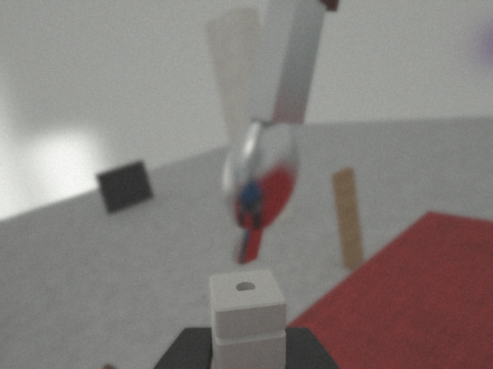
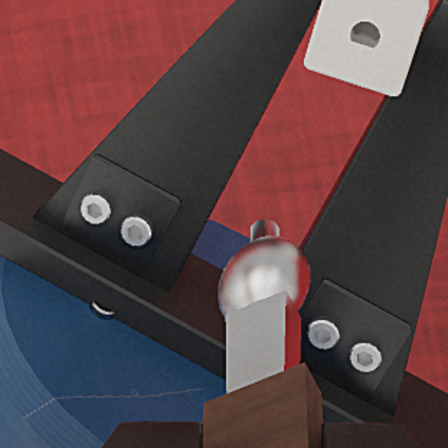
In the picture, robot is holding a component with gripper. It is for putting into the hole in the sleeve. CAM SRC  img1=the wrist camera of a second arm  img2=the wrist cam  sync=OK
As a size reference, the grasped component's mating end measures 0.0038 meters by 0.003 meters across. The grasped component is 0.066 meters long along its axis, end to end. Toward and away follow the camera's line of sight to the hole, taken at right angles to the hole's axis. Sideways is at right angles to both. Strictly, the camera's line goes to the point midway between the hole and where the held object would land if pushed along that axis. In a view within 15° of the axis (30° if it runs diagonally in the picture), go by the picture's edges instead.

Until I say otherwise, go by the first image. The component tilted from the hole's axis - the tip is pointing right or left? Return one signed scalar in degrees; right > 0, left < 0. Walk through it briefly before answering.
Tip at (244, 259)
30 mm back along its center line: (295, 22)
If it were straight, that would be at (241, 18)
The difference has a component of 53.4 px right
At about 8.82 px/mm, that's 53.4 / 8.82 = 6.1 mm
Its back end leans asin(6.1 / 30) = 12° that way, so its tip points left
Answer: -12
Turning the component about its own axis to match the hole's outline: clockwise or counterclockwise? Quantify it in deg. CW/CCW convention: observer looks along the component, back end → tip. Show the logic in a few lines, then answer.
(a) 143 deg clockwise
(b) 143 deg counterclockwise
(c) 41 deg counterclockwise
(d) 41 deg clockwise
Across its tip, its midline runs from (235, 254) to (252, 263)
Matched to the hole, that would run from (242, 253) to (246, 264)
So it's rolled about 41° counterclockwise
Answer: d
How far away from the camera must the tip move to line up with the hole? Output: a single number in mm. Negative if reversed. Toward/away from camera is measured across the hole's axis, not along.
25.3
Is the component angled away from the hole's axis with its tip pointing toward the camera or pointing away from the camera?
Away
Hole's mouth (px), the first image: (245, 286)
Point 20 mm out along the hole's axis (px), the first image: (244, 199)
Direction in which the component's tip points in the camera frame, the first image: [-0.19, 0.94, 0.27]
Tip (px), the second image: (264, 231)
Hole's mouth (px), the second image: (365, 36)
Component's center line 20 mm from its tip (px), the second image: (263, 322)
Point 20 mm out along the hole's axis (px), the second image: (353, 66)
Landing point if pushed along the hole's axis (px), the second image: (286, 182)
